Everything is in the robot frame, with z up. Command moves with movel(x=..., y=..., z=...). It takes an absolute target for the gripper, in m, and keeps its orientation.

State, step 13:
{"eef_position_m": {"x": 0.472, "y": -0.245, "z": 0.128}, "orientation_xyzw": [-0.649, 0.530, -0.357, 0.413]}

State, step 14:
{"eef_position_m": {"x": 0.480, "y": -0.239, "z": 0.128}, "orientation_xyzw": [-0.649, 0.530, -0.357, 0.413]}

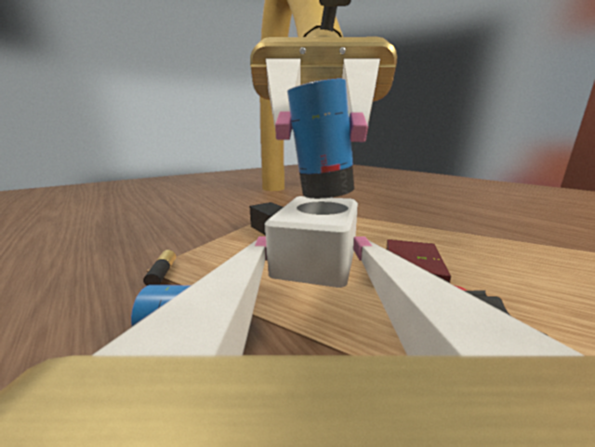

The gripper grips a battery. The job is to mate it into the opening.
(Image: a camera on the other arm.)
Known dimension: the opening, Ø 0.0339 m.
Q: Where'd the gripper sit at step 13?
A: {"x": 0.472, "y": -0.245, "z": 0.128}
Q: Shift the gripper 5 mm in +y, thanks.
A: movel(x=0.480, y=-0.234, z=0.128)
